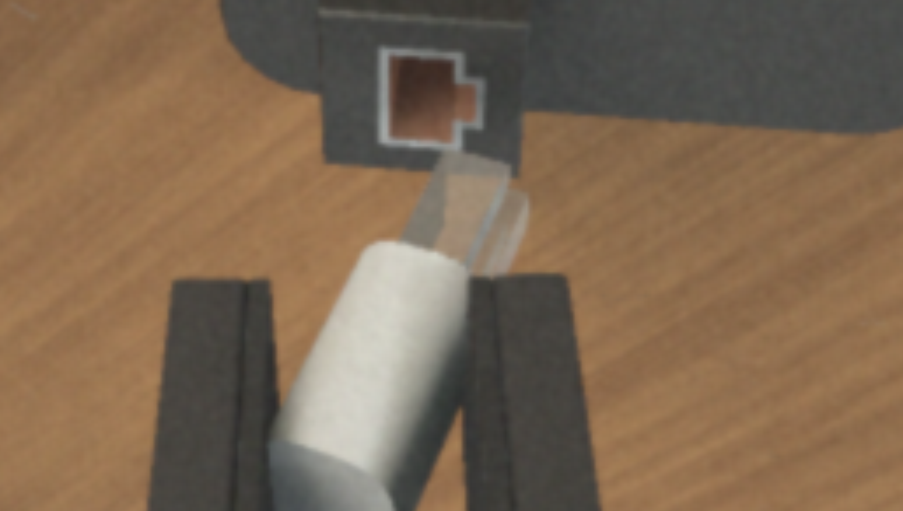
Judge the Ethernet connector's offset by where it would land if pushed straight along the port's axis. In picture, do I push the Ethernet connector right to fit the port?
No

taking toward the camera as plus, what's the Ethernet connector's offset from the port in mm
-4.7 mm

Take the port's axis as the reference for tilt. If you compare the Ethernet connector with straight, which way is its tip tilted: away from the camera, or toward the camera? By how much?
Toward the camera, 3 degrees

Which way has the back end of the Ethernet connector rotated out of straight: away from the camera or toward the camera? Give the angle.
Away from the camera, 3°

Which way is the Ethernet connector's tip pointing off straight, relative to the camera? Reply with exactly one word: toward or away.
toward

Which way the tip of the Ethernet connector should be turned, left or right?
It should be turned to the left.
